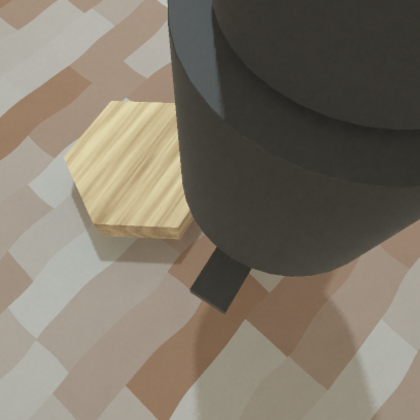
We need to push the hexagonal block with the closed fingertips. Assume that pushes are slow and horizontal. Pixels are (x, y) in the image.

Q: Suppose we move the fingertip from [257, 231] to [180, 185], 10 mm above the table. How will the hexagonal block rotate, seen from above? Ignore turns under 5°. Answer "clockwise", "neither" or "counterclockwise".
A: neither
